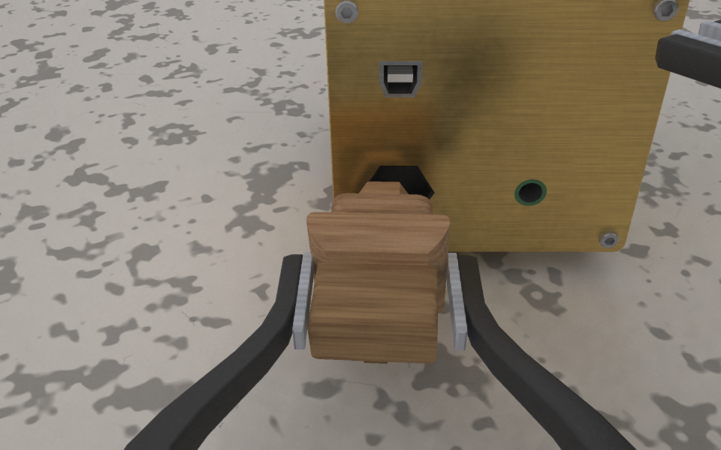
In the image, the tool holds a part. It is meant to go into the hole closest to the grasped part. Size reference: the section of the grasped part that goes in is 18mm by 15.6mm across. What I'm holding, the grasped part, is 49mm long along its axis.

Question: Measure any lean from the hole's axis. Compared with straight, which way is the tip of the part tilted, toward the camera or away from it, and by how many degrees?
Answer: Toward the camera, 7°

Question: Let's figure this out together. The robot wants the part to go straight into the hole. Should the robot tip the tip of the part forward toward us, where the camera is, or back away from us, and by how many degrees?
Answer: Back away from us, 7 degrees.

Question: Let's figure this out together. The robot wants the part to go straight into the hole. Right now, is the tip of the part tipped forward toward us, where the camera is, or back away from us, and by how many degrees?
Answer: Forward toward us, 7 degrees.

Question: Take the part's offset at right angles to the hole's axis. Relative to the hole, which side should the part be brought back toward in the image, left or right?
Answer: Right

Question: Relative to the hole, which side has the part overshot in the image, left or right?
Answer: Left

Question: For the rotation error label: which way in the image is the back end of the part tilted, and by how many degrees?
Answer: Left, 3°

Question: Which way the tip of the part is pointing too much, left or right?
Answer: It points too much to the right.
